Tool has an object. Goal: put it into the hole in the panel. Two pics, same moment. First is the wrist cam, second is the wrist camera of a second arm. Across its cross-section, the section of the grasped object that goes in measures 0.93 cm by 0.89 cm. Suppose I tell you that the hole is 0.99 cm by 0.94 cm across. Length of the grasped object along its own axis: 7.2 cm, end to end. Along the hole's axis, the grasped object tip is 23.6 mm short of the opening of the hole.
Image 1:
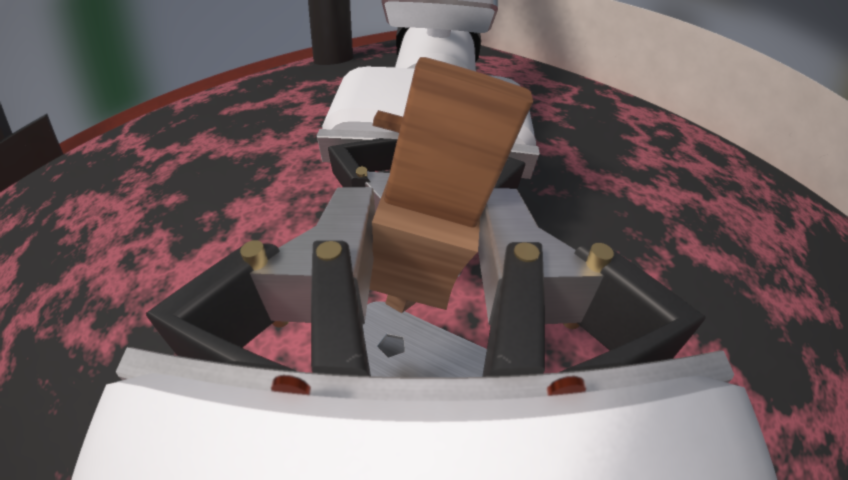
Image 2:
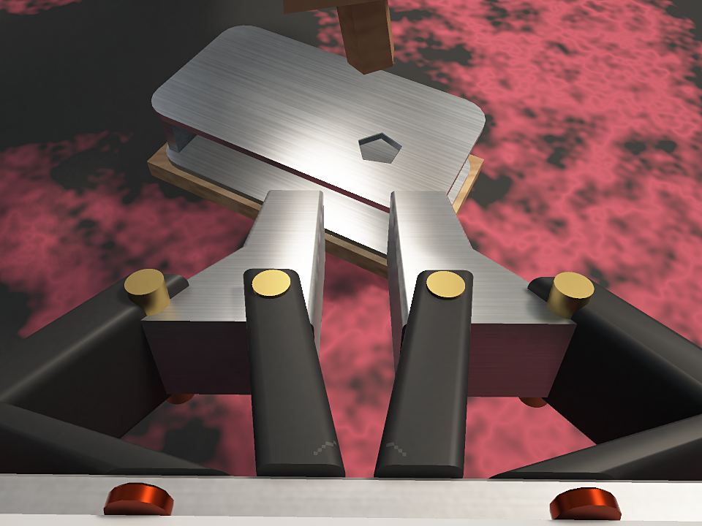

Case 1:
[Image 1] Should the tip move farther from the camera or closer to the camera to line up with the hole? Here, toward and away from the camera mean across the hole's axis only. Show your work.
Image 1: tip at (399, 300), hole at (392, 345)
Image 2: tip at (373, 61), hole at (379, 148)
Let g be the gap along the axis, d the offset away from image 1's camera, and s the offset to the right in image 1
s ≈ 3.6 mm
In image 1 it looks 13.4 mm out along the axis: 0.54 g + 0.84 d - 0.02 s = 13.4
In image 2 it looks 16.0 mm out along the axis: 0.73 g - 0.65 d - 0.2 s = 16.0
Solving: g = 23.6 mm, d = 0.8 mm
Final answer: closer
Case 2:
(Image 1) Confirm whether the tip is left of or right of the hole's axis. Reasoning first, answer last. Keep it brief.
Tip at (399, 300), hole at (392, 345)
Gap along the axis ≈ 23.6 mm
Pushed straight in, it lands at (402, 342)
Its miss has a component of 10.4 px right
Scale that way ≈ 2.85 px/mm
Offset = 10.4 / 2.85 = 3.6 mm
Final answer: right
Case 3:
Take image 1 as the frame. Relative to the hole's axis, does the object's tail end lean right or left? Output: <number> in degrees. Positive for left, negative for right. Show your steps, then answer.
Tip at (399, 300)
50 mm back along its center line: (444, 170)
If it were straight, that would be at (391, 152)
The difference has a component of 49.2 px right
At about 4.67 px/mm, that's 49.2 / 4.67 = 10.5 mm
Its tail end leans asin(10.5 / 50) = 12° that way, so its tip points left
Final answer: -12
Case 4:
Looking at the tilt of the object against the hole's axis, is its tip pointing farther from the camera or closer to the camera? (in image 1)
farther
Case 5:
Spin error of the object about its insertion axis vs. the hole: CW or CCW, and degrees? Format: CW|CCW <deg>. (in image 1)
CCW 22
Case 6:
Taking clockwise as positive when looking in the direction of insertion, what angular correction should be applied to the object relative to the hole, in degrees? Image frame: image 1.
22°
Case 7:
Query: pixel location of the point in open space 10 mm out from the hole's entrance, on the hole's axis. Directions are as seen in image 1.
(390, 328)
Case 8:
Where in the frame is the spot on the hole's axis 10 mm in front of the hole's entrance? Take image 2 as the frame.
(383, 113)
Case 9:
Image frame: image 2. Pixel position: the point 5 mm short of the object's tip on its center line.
(369, 36)
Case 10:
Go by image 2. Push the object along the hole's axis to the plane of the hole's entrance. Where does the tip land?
(364, 152)
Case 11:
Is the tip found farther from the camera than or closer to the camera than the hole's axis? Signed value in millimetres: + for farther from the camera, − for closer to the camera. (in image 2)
-1.8
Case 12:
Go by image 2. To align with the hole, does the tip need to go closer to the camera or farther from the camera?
farther
